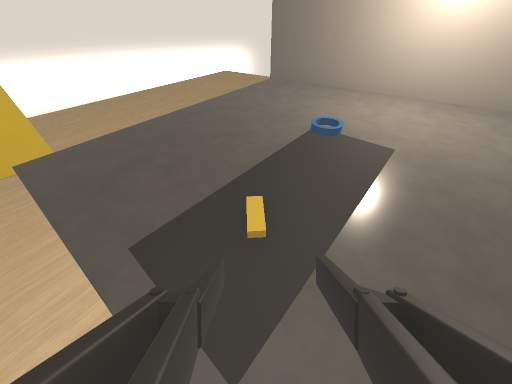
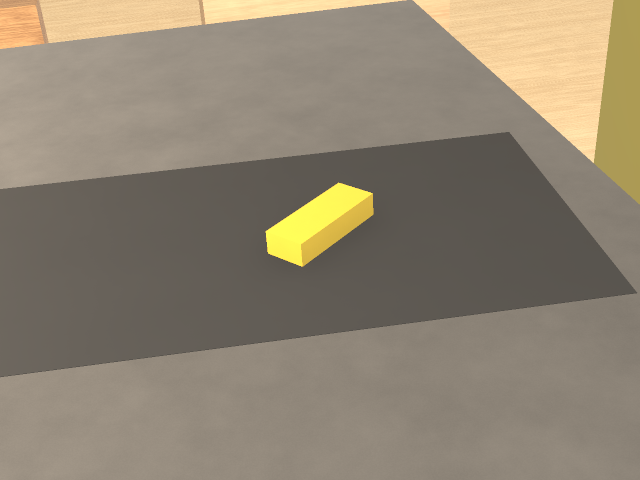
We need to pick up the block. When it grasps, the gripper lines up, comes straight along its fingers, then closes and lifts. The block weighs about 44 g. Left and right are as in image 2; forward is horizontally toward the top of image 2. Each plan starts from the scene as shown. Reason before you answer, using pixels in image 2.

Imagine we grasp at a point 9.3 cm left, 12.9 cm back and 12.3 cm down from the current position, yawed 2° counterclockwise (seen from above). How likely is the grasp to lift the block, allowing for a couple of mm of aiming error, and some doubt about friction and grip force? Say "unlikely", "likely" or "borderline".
Open fingertips: [303, 178] and [371, 200]
Their height above the table: 2.9 cm
Way in: clear.
Between the pads: nothing. They close 0.4 cm to the side of it.
Answer: unlikely

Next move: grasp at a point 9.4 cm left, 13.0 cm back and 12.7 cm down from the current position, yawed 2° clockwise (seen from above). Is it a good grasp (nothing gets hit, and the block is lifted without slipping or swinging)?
Open fingertips: [305, 182] and [368, 207]
Their height above the table: 2.5 cm
Way in: clear.
The fingers overlap it by 0.1 cm from their tips.
They meet a corner or a slope.
That's too steep for friction to hold.
Answer: No.

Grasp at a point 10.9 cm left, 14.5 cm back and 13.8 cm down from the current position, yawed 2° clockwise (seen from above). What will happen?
Open fingertips: [285, 206] and [348, 232]
Their height above the table: 1.4 cm
Way in: clear.
The fingers overlap it by 1.8 cm from their tips.
Width at the pads: 3.2 cm
Once gripped, the pads press on it about 5° from head-on.
Weight: about 44 g
Center of mass: [321, 222]
The pads can hold that.
Answer: It's held firmly, and lifts cleanly.

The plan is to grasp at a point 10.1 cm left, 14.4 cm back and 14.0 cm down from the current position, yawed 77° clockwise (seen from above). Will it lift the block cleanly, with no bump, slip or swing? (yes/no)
Open fingertips: [306, 241] and [346, 200]
Their height above the table: 1.2 cm
Way in: a finger hits the block at [372, 193].
Answer: no
